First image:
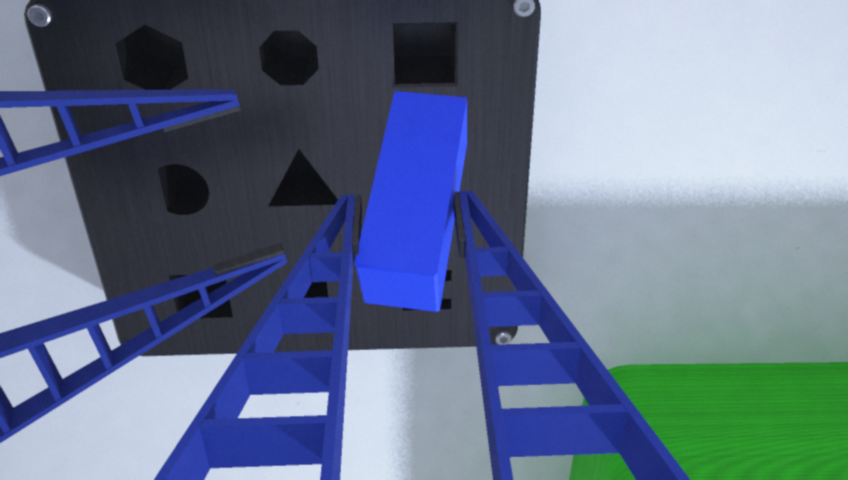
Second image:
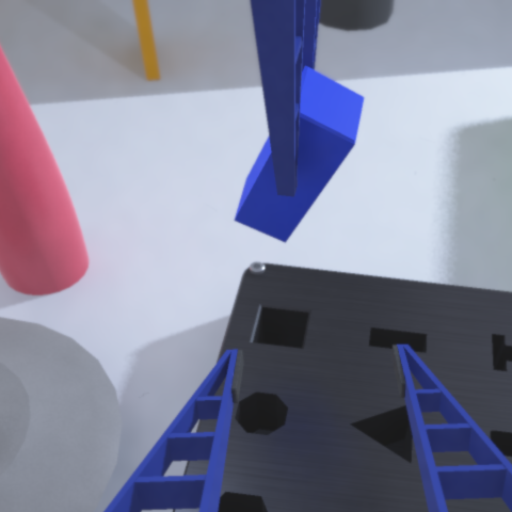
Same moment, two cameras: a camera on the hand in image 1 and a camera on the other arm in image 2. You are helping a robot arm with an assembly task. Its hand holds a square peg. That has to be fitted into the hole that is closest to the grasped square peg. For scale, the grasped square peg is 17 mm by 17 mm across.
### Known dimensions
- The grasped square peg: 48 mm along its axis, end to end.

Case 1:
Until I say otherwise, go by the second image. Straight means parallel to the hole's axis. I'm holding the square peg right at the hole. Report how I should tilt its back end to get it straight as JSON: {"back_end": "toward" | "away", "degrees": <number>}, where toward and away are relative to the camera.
{"back_end": "away", "degrees": 17}

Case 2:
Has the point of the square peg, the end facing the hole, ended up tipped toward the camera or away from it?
Away from it

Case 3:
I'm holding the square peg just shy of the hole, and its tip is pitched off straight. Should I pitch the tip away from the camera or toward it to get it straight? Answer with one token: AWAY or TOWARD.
TOWARD

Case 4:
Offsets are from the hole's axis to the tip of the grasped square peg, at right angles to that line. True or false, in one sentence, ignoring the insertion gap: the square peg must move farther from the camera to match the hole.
False, it must not move farther from the camera.

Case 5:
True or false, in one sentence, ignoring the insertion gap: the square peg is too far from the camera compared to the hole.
True, it is too far from the camera.

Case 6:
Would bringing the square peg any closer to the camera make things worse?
No

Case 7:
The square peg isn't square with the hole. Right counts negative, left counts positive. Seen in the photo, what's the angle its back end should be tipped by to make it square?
22°

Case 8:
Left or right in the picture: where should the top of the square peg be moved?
Left

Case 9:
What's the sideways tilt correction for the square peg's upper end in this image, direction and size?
Left, 22°

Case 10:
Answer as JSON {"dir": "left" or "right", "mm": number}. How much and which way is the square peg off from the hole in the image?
{"dir": "left", "mm": 4.3}
